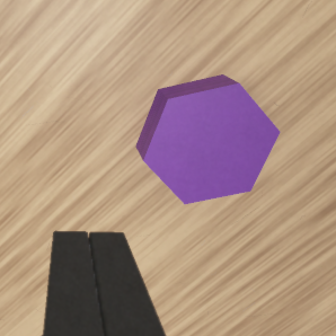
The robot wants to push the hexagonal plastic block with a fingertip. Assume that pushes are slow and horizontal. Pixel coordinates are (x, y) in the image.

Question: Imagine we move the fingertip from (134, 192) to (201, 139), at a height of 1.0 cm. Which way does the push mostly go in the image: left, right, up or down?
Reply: right

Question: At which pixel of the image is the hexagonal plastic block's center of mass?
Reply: (203, 139)

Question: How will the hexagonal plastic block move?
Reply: It slides along with almost no turn.
